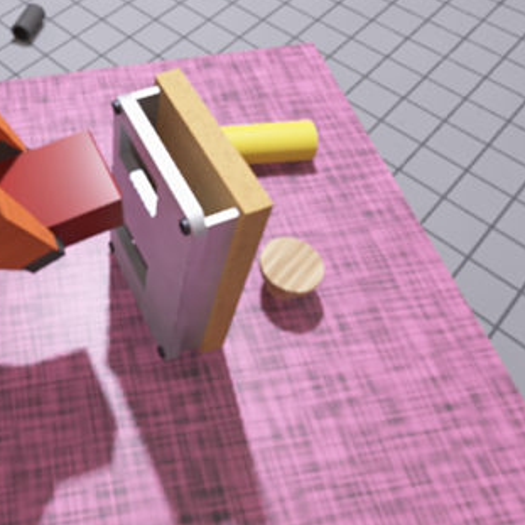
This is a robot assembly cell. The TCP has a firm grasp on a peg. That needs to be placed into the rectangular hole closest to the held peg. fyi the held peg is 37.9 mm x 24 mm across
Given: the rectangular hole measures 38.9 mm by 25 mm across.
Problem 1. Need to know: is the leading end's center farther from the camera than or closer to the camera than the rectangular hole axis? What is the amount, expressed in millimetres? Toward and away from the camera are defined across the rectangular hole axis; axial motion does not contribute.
Unclear from this view: somewhere between 6.0 mm closer and 6.0 mm farther. A closer look or another angle would help.

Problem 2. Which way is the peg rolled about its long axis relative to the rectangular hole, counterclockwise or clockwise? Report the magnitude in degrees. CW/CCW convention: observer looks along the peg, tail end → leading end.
clockwise, 4°

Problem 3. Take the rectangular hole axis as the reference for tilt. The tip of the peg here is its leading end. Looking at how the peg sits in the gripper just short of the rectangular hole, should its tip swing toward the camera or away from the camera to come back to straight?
Its tip should swing 5° away from the camera.

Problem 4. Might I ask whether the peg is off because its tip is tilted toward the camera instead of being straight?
Yes

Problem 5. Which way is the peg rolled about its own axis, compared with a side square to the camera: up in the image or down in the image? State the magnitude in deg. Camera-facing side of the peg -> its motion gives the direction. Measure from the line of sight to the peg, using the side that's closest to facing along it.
up, 30°

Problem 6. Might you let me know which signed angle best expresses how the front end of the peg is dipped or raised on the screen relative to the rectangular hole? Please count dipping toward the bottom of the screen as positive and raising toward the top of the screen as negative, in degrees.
-4°

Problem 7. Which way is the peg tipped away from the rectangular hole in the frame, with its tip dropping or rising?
rising
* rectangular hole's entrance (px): (136, 169)
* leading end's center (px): (107, 175)
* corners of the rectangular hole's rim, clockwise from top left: (120, 120), (157, 185), (153, 219), (118, 155)
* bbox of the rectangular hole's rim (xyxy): [118, 120, 157, 219]
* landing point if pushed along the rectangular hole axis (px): (136, 166)
